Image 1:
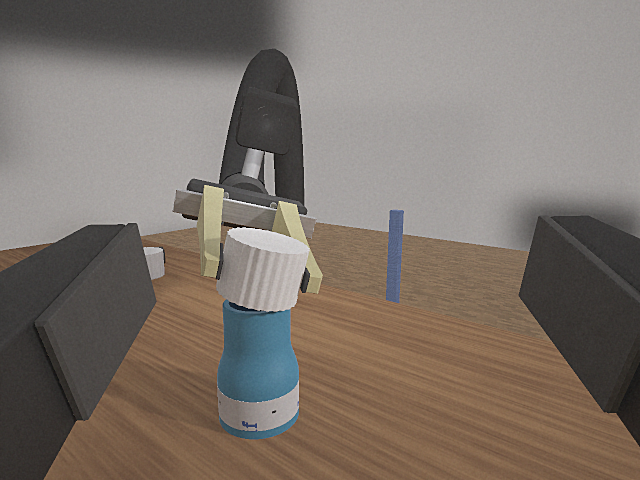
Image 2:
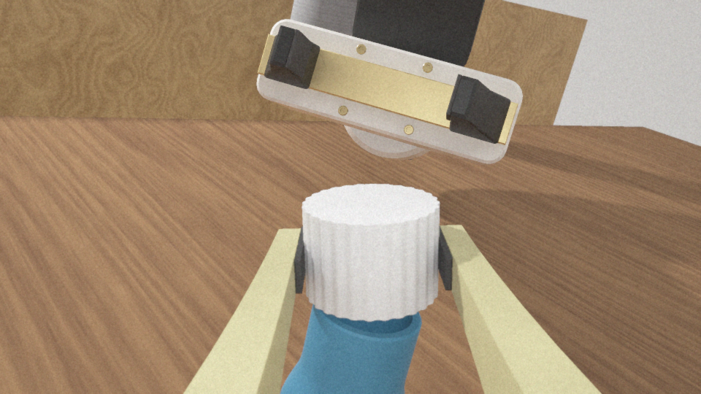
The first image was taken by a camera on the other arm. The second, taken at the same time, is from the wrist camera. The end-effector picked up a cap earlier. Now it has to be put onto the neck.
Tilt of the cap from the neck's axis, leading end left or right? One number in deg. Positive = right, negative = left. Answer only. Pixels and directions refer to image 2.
14
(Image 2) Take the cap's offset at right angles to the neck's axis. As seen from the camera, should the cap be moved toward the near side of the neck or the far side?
near
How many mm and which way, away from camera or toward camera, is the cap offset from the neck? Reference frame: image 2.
2.0 mm away from the camera.
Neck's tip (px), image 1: (256, 301)
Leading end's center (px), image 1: (256, 293)
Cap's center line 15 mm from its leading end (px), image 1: (264, 261)
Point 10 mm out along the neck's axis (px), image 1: (256, 279)
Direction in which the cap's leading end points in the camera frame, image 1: [-0.24, 0.95, 0.21]
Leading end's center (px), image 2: (371, 289)
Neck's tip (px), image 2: (368, 307)
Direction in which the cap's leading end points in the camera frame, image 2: [0.02, 0.96, 0.28]
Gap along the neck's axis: 4.4 mm
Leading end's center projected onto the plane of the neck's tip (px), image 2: (368, 303)
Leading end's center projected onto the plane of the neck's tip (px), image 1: (257, 302)
